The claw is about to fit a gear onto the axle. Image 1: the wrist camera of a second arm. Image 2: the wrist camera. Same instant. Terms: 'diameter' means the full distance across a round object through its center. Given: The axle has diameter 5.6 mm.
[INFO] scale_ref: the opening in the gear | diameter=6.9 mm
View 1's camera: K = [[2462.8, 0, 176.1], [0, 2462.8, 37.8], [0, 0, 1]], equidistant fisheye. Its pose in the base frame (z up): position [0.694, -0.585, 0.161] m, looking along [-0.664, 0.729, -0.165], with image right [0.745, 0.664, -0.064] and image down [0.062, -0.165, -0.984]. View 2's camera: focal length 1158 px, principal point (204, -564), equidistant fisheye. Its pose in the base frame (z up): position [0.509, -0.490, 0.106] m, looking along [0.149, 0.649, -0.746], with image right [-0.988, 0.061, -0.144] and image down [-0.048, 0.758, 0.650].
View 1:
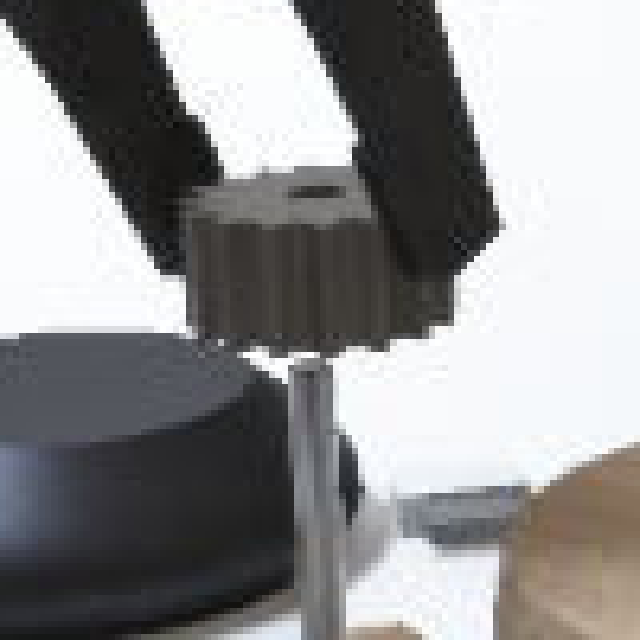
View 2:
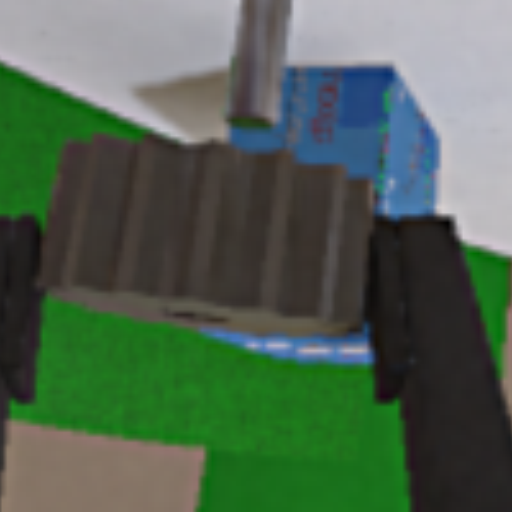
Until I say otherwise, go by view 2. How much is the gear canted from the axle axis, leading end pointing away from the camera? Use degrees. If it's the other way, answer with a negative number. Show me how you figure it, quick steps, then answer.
If it were straight, the gear would be seen about 78° from end-on
It's seen about 78° from end-on
Its tail end leans 78 - 78 = 0°
=> 0
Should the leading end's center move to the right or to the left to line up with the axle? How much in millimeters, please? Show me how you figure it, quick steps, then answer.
Leading end at (218, 176), axle at (249, 124)
Gap along the axis ≈ 6.0 mm
Pushed straight on, it lands at (226, 122)
Its miss has a component of 23.0 px to the left
Scale that way ≈ 9.82 px/mm
Offset = 23.0 / 9.82 = 2.3 mm
=> 2.3 mm right
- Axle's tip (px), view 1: (310, 364)
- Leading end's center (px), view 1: (322, 318)
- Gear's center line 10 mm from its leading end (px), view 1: (318, 235)
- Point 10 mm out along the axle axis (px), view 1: (305, 283)
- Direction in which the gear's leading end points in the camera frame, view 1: [0.06, 0.98, 0.16]
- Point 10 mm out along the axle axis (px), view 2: (236, 215)
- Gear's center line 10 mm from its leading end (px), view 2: (203, 268)
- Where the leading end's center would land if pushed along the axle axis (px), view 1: (325, 367)
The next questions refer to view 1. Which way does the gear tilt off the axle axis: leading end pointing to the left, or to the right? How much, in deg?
0 degrees
